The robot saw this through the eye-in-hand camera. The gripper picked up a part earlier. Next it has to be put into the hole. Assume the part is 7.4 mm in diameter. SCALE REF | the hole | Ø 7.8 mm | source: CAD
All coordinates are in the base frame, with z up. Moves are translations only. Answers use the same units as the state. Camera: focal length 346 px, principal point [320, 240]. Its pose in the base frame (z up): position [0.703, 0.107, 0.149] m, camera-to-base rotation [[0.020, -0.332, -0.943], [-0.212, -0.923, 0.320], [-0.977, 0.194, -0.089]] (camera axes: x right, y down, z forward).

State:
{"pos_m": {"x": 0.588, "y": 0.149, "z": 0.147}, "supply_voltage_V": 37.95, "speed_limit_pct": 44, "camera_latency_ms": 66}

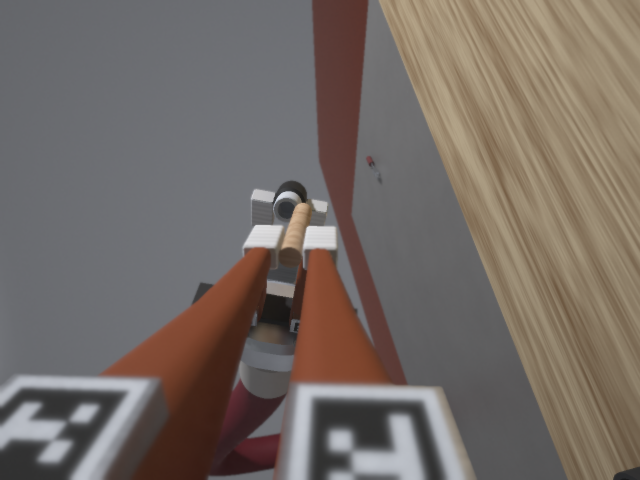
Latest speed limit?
44%
